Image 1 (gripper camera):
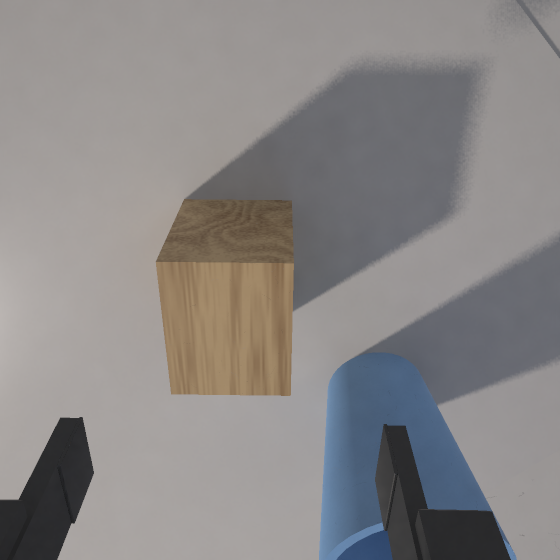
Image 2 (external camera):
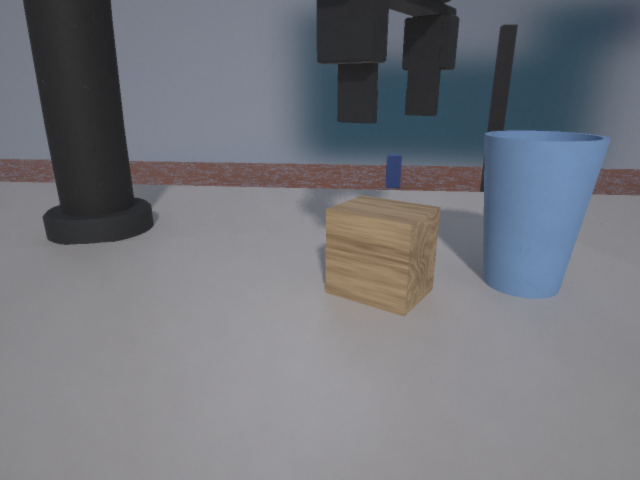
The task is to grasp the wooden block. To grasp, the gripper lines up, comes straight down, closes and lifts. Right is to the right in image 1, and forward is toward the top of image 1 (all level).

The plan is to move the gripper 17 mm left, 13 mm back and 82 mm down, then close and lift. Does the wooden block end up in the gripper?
Yes.

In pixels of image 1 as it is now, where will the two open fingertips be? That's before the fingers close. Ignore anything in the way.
(116, 312) and (302, 316)
